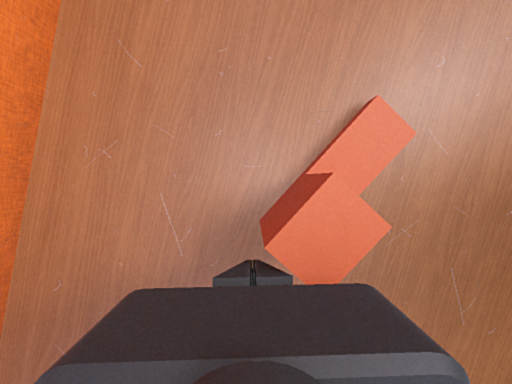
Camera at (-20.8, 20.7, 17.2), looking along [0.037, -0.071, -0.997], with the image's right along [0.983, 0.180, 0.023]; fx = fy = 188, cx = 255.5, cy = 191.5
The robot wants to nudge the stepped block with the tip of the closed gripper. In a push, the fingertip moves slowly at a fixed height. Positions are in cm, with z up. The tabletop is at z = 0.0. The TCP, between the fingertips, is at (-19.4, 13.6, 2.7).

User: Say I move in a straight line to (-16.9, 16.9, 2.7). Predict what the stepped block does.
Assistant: It slides along with almost no turn.
